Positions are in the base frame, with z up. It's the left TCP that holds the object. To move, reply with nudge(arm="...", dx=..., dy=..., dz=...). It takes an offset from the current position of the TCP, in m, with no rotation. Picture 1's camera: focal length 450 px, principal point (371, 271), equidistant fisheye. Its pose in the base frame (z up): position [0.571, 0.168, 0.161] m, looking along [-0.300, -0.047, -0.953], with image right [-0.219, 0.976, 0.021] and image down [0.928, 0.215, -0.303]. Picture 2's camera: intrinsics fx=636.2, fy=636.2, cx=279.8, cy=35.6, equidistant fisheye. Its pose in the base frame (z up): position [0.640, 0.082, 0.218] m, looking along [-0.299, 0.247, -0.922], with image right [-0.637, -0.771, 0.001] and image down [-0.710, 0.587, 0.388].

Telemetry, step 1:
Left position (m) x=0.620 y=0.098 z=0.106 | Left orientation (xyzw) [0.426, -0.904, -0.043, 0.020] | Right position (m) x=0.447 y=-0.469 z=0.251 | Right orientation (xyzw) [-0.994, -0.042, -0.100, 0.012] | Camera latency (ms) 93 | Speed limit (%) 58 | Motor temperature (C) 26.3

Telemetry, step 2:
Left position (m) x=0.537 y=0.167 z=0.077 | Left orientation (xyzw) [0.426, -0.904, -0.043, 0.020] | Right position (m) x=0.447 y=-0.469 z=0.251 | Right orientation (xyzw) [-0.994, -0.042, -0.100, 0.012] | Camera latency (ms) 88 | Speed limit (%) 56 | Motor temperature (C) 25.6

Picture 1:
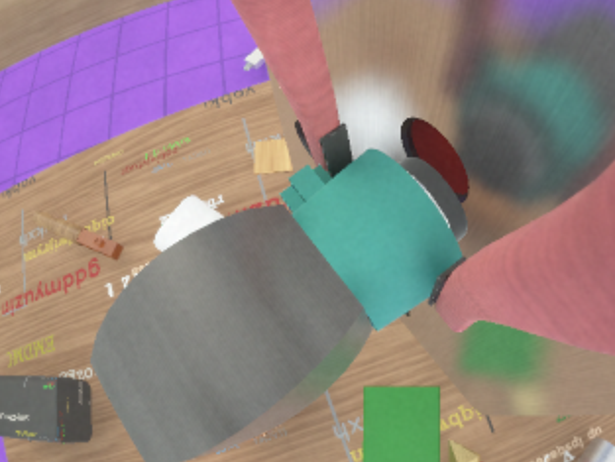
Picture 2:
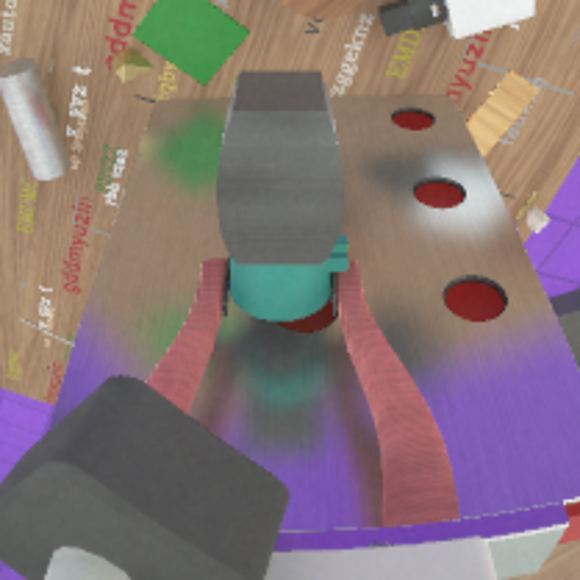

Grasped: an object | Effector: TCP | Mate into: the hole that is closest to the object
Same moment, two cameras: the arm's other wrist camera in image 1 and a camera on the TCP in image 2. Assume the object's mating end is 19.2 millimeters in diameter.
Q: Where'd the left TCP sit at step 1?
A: x=0.620 y=0.098 z=0.106
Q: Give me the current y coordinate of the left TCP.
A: 0.167 m
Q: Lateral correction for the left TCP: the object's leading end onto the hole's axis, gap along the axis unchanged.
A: nudge(arm="left", dx=-0.005, dy=-0.006, dz=-0.004)
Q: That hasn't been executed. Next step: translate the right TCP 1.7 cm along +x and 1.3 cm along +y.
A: nudge(arm="right", dx=0.017, dy=0.013, dz=0.000)
